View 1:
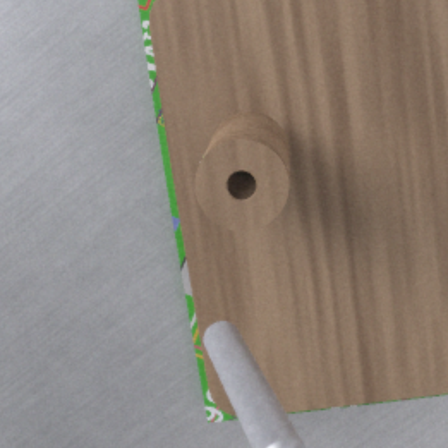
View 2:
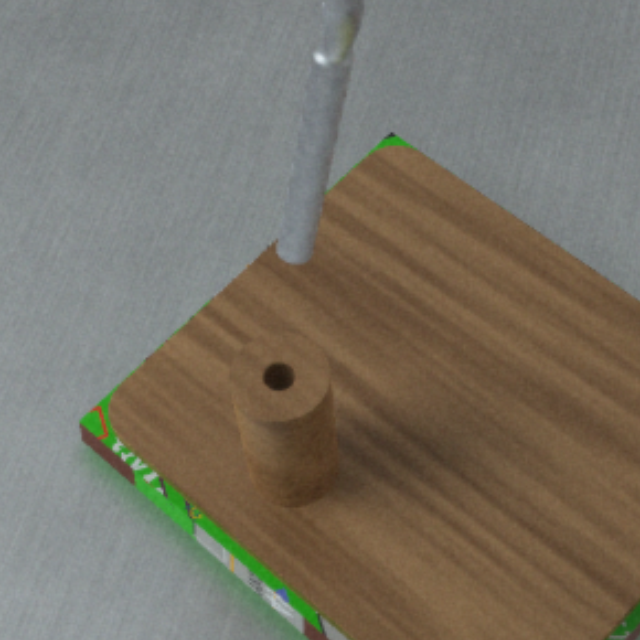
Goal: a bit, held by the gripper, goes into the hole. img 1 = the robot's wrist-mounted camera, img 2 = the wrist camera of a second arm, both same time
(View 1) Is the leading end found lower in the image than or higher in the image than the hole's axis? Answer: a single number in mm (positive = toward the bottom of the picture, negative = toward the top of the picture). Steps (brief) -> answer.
Leading end at (221, 337), hole at (241, 185)
Gap along the axis ≈ 43.5 mm
Pushed straight in, it lands at (239, 238)
Its miss has a component of 52.6 px toward the bottom of the picture
Scale that way ≈ 5.92 px/mm
Offset = 52.6 / 5.92 = 8.9 mm
Answer: 8.9
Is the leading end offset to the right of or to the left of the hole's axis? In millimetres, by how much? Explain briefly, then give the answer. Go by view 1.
Leading end at (221, 337), hole at (241, 185)
Gap along the axis ≈ 43.5 mm
Pushed straight in, it lands at (239, 238)
Its miss has a component of 3.1 px to the left
Scale that way ≈ 6.1 px/mm
Offset = 3.1 / 6.1 = 0.5 mm
Answer: Left, 0.5 mm
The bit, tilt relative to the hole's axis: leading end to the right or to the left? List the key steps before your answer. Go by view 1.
Leading end at (221, 337)
20 mm back along its center line: (258, 409)
If it were straight, that would be at (207, 410)
The difference has a component of 50.5 px to the right
At about 9.84 px/mm, that's 50.5 / 9.84 = 5.1 mm
Its back end leans asin(5.1 / 20) = 15° that way, so its leading end points to the left
Answer: Left
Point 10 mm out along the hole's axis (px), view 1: (238, 200)
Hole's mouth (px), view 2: (279, 376)
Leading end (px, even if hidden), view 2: (294, 252)
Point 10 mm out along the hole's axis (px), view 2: (274, 342)
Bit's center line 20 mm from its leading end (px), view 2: (318, 130)
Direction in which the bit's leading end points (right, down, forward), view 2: [-0.11, 0.58, 0.81]
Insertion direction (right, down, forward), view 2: [0.10, 0.45, 0.89]
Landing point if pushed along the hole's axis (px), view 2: (314, 417)
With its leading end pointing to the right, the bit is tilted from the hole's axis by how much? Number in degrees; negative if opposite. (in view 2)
-13
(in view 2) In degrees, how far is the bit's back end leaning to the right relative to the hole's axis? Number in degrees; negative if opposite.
13
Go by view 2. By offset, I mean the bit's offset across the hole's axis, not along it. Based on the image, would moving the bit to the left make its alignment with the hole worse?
No
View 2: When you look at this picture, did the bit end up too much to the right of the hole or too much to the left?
right
